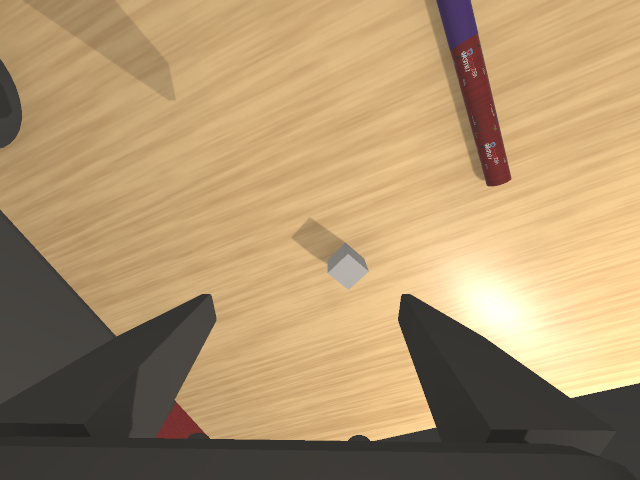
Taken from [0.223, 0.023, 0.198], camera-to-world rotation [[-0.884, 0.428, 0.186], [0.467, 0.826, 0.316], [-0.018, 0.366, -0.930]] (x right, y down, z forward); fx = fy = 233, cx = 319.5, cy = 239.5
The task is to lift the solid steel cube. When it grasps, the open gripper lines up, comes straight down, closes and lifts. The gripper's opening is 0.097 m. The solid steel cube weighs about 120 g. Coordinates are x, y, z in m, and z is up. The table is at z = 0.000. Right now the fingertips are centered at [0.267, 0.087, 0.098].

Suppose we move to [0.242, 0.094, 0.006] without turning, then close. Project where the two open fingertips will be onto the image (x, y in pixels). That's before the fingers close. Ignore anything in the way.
[287, 237] and [398, 236]

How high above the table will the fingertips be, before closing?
0.006 m

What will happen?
A finger catches its edge, and pushes it aside.

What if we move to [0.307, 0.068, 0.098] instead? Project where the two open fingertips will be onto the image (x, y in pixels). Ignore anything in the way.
[132, 310] and [313, 310]

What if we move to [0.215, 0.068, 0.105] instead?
[276, 240] and [506, 239]

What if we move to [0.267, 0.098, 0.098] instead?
[227, 322] and [407, 323]

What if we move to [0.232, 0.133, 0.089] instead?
[315, 331] and [479, 332]

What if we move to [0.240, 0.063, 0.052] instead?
[255, 221] and [404, 220]

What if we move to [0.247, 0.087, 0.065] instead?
[260, 262] and [412, 262]

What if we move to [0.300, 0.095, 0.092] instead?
[182, 332] and [347, 333]
